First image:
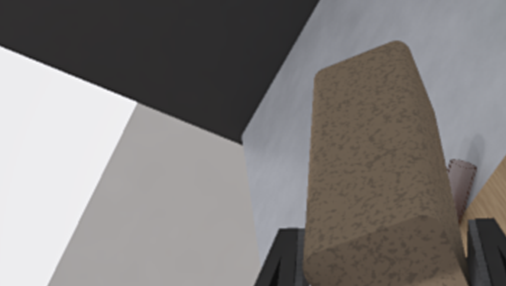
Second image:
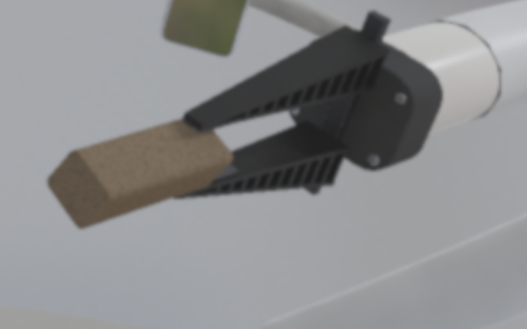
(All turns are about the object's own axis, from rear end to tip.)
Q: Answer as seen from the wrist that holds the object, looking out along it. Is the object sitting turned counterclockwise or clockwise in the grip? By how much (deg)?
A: 20 degrees counterclockwise
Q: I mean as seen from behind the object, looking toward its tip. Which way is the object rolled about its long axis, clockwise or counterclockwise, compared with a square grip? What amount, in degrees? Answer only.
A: 20 degrees counterclockwise
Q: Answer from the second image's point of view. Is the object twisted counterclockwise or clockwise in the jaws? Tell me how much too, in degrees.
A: 20 degrees clockwise
